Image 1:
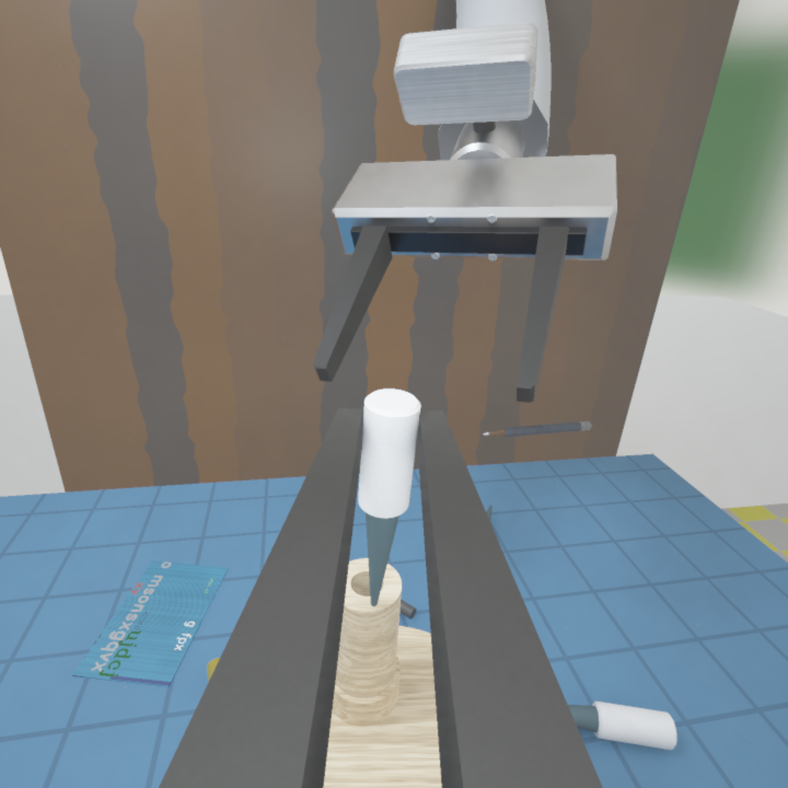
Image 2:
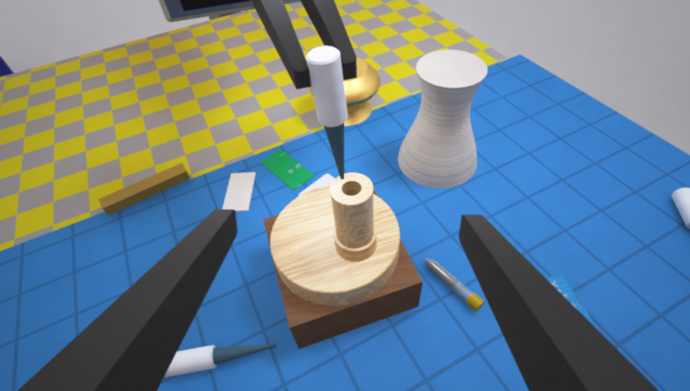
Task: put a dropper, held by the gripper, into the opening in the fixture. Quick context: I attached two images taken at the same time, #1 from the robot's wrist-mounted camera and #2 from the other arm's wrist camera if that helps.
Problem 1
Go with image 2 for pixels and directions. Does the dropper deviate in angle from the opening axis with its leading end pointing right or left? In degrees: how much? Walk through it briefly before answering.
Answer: Leading end at [342, 178]
50 mm back along its center line: [331, 109]
If it were straight, that would be at [335, 110]
The difference has a component of 3.9 px left
At about 1.96 px/mm, that's 3.9 / 1.96 = 2.0 mm
Its tail end leans asin(2.0 / 50) = 2° that way, so its leading end points right
Final answer: right, 2 degrees
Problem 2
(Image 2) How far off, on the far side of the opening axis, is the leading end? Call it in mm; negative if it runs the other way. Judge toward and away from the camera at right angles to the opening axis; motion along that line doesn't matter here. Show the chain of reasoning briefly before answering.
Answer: Image 2: leading end at [342, 178], opening at [351, 188]
Image 1: leading end at [373, 603], opening at [367, 583]
Let g be the gap along the axis, d the offset away from image 2's camera, and s the offset to the right in image 2
s ≈ -4.8 mm
In image 2 it looks 6.4 mm out along the axis: 0.67 g + 0.74 d + 0.01 s = 6.4
In image 1 it looks -6.6 mm out along the axis: 0.7 g - 0.69 d + 0.17 s = -6.6
Solving: g = 0.2 mm, d = 8.6 mm
Final answer: 8.6
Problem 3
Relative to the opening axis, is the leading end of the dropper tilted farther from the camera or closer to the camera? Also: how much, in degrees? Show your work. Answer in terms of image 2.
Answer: If it were straight, the dropper would be seen about 44° from end-on
It's seen about 45° from end-on
Its tail end leans 45 - 44 = 1° farther from the camera, so its leading end points closer to the camera
Final answer: closer, 1 degree
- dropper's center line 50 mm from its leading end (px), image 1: [384, 488]
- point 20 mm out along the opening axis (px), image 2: [349, 164]
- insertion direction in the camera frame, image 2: [0.07, 0.65, 0.76]
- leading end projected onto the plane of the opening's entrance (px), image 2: [342, 178]
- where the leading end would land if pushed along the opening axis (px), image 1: [373, 604]
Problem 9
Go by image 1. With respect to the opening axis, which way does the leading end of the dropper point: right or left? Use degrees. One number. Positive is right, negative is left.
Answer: -2
